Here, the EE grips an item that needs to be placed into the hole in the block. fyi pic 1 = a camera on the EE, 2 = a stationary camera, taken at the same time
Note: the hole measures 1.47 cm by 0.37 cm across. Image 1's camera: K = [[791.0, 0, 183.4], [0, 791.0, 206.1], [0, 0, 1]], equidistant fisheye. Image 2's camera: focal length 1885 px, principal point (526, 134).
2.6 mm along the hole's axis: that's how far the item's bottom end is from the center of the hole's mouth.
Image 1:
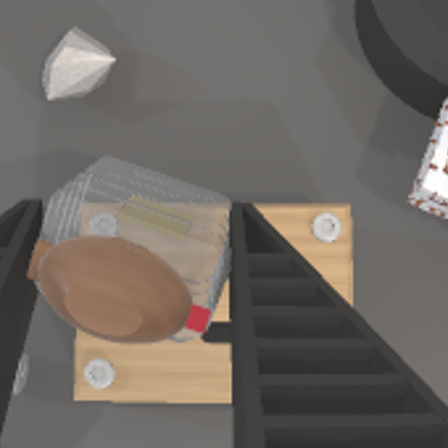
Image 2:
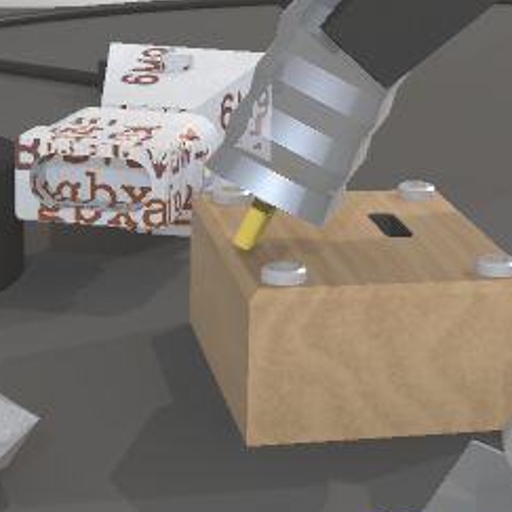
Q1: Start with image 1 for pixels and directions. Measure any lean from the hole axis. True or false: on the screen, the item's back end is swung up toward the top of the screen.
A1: False

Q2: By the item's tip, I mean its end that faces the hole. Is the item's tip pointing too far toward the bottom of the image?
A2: No

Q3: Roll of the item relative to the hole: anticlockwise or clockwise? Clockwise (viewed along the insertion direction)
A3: Clockwise

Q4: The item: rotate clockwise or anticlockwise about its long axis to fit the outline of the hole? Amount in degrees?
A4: 20° anticlockwise

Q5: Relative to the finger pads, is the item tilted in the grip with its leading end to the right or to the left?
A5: Right

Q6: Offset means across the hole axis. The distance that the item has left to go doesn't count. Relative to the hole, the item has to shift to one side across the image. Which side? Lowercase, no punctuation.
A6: right

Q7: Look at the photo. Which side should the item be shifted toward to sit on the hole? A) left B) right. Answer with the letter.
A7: B

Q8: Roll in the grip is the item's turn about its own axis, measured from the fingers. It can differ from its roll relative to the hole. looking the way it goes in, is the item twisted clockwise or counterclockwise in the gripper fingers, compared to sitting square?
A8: clockwise

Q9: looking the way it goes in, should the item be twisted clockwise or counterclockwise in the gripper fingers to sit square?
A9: counterclockwise

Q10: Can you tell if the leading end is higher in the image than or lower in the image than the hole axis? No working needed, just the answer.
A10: Higher

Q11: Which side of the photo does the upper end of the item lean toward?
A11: The left.

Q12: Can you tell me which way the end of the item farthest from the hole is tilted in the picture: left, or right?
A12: Left
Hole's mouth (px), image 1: (237, 332)
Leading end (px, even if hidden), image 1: (160, 210)
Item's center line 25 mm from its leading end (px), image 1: (142, 241)
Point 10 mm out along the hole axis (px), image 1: (238, 328)
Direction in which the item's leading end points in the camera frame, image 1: [0.09, -0.21, 0.97]
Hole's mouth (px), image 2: (390, 224)
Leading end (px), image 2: (247, 239)
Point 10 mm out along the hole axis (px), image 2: (392, 160)
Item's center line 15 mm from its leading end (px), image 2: (296, 145)
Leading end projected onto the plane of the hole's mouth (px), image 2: (246, 257)
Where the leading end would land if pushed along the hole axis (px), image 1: (161, 213)

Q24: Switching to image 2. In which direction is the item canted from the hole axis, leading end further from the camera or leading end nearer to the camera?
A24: Nearer

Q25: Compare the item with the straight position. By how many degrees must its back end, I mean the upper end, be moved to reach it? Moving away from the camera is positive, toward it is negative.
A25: -3°

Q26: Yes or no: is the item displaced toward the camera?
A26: Yes
